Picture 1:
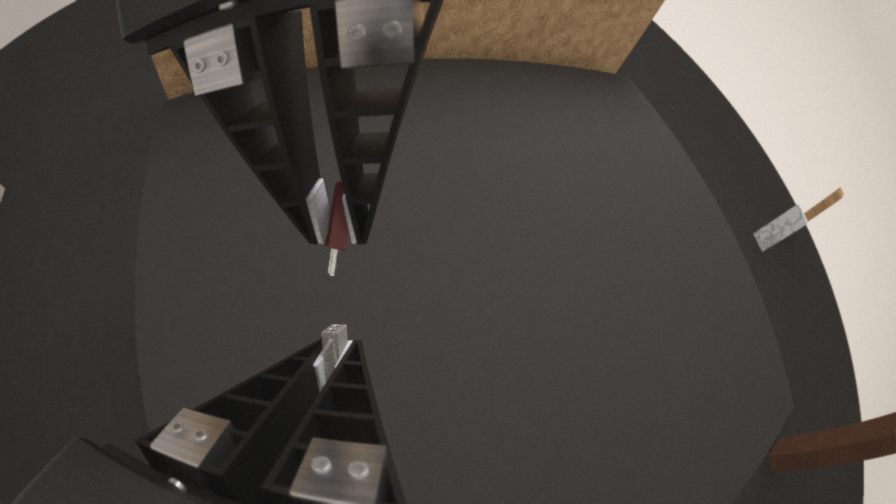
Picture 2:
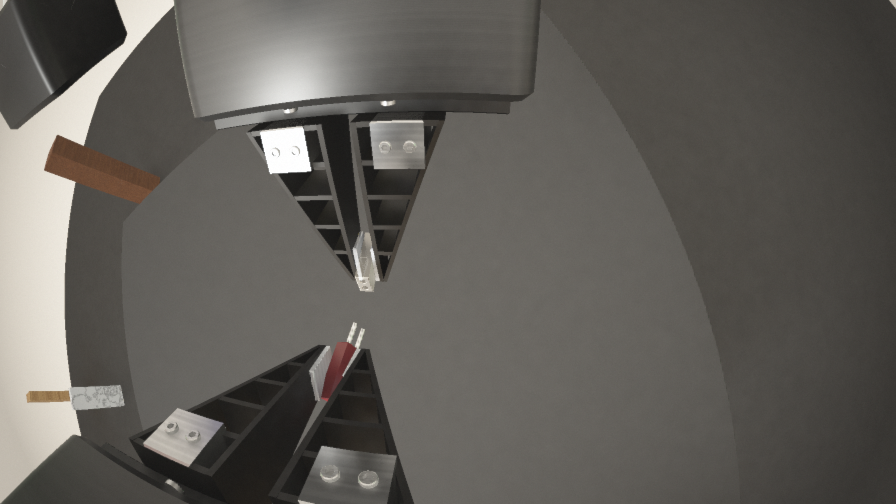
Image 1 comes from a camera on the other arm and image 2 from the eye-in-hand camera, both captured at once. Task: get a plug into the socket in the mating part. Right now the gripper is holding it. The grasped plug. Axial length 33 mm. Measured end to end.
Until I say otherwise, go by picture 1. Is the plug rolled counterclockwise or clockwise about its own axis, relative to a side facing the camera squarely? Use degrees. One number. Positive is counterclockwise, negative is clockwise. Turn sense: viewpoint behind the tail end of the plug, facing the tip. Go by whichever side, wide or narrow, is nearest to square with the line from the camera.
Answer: 9
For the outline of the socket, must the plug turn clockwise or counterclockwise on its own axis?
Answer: Clockwise
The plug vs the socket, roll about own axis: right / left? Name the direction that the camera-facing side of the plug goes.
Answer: Right
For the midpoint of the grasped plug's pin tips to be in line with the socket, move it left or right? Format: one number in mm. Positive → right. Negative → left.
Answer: 0.5
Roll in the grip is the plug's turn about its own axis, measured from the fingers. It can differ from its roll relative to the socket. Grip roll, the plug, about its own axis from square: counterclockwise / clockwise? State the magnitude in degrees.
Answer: Counterclockwise, 28°
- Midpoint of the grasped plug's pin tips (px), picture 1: (331, 274)
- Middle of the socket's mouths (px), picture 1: (334, 327)
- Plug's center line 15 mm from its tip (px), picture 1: (337, 232)
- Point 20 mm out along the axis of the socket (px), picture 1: (332, 273)
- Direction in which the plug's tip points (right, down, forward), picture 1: [-0.17, 0.98, 0.03]
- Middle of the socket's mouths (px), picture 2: (364, 284)
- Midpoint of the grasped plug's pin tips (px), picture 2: (359, 326)
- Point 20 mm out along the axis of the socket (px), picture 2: (356, 326)
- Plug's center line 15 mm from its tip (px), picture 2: (347, 360)
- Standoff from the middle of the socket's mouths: 19.5 mm
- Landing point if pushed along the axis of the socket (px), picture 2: (366, 286)
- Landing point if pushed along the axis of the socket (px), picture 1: (333, 326)
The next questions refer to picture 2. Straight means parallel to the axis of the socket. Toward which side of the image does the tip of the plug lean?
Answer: Right
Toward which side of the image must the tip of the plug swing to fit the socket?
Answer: Left
